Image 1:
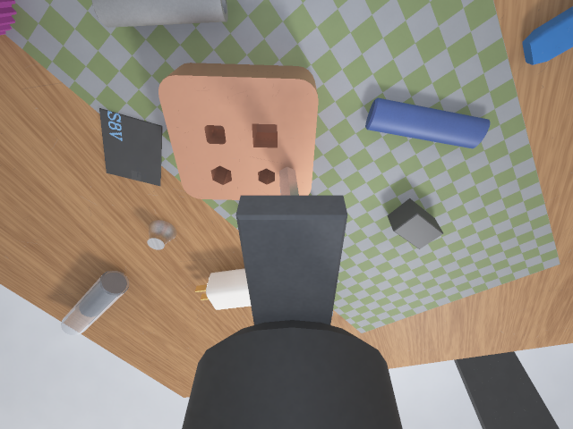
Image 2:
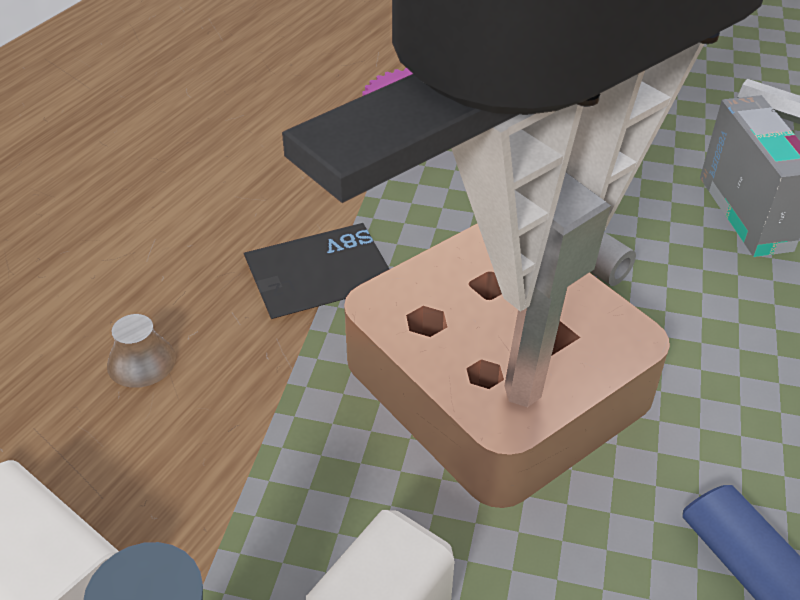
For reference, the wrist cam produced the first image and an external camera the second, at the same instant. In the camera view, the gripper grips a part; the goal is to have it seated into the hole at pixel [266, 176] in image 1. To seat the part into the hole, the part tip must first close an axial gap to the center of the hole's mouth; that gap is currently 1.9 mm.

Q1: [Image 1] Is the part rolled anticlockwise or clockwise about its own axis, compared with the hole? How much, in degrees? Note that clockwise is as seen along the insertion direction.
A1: 2° anticlockwise
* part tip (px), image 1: [287, 174]
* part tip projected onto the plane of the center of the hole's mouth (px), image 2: [522, 395]
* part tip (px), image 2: [522, 391]
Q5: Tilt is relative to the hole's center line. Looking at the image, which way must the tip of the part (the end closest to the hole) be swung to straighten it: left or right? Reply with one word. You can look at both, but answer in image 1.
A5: right
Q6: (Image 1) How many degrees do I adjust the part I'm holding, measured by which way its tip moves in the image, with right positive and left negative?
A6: 4°
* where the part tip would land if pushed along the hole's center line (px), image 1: [287, 172]
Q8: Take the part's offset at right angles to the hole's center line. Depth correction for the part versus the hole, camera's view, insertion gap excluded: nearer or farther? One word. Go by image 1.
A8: farther
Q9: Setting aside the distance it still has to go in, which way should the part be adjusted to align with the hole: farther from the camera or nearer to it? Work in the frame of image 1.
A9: Farther
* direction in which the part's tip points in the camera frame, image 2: [-0.02, 0.65, 0.76]
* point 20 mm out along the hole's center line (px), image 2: [489, 326]
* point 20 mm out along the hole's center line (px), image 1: [263, 196]
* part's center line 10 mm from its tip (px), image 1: [288, 184]
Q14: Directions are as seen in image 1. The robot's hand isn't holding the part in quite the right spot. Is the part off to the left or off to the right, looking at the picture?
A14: It's off to the right.
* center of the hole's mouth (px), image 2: [485, 374]
